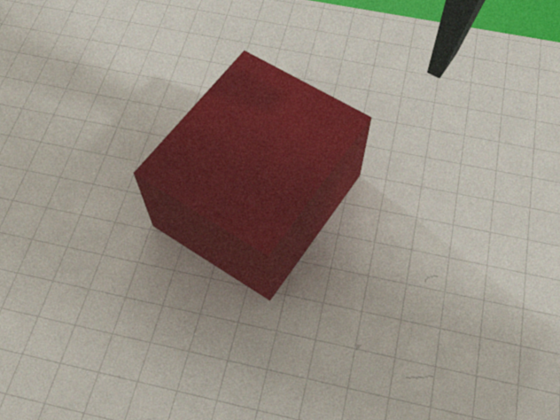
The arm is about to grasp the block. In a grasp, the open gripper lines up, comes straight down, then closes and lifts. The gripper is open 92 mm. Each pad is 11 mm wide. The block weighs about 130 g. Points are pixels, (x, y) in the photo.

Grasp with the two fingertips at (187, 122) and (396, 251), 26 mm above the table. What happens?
It's held firmly, and lifts cleanly.
